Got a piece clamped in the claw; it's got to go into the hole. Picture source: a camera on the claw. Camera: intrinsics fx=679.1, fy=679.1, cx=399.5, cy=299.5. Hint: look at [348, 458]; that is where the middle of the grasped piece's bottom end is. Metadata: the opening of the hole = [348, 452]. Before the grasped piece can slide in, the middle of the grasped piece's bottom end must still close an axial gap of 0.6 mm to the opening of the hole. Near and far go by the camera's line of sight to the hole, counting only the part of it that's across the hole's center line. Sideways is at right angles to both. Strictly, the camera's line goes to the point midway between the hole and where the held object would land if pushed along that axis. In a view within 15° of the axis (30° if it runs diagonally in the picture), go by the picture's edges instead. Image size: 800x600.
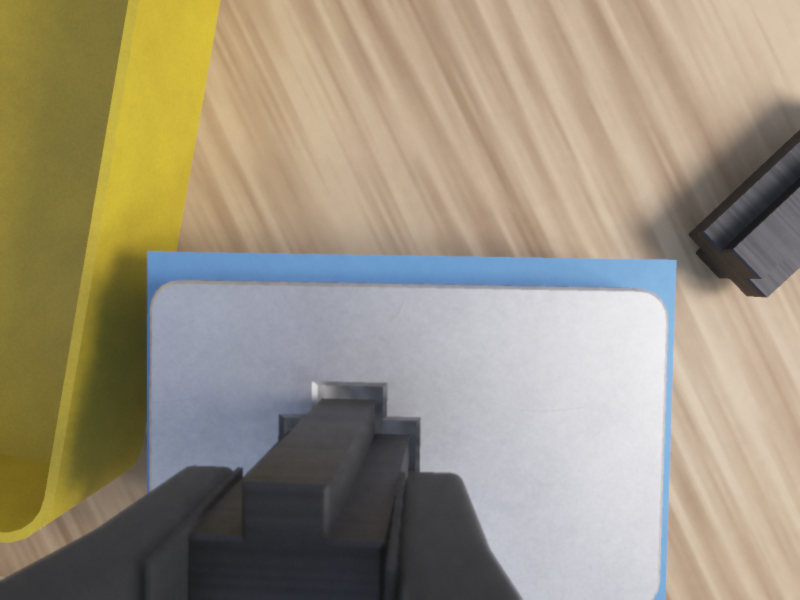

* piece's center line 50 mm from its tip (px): [296, 557]
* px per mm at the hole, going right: 4.7
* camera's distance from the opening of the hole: 14.9 cm
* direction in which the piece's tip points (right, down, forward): [0.07, -0.05, 1.00]
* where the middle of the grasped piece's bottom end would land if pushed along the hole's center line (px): [348, 457]
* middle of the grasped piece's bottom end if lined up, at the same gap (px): [348, 453]

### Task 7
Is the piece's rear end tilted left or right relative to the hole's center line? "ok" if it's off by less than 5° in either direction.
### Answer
ok

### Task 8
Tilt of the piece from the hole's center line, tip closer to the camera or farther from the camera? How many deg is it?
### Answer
closer, 1.1°

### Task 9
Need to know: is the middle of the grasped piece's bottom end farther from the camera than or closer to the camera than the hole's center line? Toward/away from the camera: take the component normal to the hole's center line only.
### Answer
farther
